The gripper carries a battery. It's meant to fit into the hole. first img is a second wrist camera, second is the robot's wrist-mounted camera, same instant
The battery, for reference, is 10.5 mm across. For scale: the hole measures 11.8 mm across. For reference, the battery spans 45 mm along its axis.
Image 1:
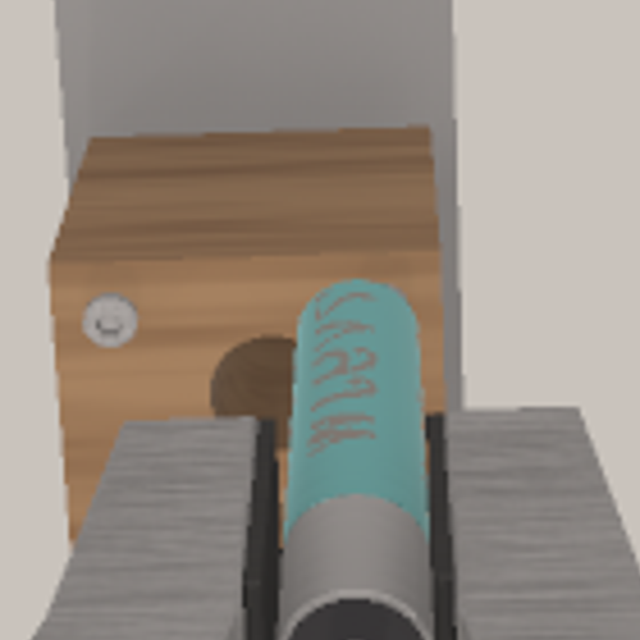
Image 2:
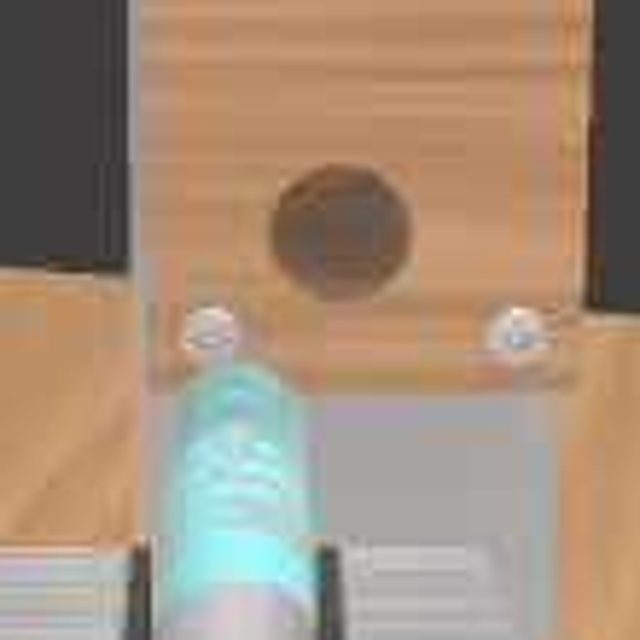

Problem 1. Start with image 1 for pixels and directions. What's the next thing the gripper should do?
Move the battery 7.3 mm left and 12.2 mm farther from the camera. Then push it straight in.

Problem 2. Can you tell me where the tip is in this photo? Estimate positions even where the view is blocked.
(357, 333)

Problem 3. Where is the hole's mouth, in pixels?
(272, 393)

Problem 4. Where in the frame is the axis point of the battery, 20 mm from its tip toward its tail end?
(357, 460)

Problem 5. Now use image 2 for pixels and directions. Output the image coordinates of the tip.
(236, 423)

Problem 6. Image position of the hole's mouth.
(339, 235)

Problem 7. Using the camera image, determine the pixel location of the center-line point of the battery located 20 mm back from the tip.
(235, 553)

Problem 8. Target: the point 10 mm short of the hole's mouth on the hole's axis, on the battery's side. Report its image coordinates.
(345, 282)

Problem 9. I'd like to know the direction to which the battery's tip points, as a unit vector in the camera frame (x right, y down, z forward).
[0.00, -0.21, 0.98]

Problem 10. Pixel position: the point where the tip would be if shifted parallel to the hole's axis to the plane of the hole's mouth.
(237, 367)

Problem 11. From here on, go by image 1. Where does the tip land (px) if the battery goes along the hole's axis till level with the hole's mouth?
(358, 277)

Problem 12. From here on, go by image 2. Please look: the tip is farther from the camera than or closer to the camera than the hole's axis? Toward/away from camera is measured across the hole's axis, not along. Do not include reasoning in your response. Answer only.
Farther

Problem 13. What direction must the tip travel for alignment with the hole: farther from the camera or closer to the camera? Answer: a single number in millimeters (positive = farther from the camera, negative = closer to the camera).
-11.1
